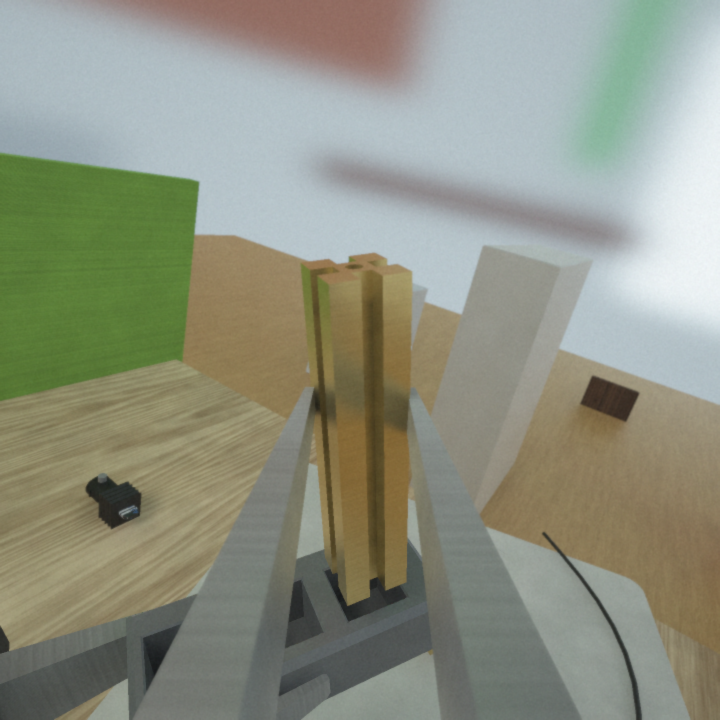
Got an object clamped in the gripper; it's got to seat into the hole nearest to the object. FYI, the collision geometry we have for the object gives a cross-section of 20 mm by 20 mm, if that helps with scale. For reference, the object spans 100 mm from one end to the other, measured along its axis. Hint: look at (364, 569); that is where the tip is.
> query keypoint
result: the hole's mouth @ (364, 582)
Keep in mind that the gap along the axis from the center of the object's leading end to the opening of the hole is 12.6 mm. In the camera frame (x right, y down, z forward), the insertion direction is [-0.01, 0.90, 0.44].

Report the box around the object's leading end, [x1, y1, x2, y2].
[324, 537, 406, 605]
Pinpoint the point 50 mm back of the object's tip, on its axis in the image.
(360, 442)
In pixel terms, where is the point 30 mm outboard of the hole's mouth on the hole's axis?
(365, 517)
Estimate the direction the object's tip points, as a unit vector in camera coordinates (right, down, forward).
[0.03, 0.90, 0.44]
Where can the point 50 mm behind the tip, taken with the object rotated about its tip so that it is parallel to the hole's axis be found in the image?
(366, 442)
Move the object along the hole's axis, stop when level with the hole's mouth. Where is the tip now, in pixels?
(364, 595)
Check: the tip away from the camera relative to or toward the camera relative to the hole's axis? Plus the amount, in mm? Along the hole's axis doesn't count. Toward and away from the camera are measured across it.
Toward, 5.2 mm
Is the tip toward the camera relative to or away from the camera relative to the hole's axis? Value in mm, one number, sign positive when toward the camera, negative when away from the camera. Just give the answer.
5.2
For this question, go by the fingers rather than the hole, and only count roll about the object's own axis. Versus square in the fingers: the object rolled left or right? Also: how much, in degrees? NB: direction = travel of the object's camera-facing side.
Right, 23.6 degrees
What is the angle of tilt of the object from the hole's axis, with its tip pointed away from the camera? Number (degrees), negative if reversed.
0.1
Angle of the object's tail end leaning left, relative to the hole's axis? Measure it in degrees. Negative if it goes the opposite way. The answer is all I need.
1.9
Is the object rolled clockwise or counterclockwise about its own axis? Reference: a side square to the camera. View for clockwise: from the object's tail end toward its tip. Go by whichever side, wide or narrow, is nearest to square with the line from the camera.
Counterclockwise
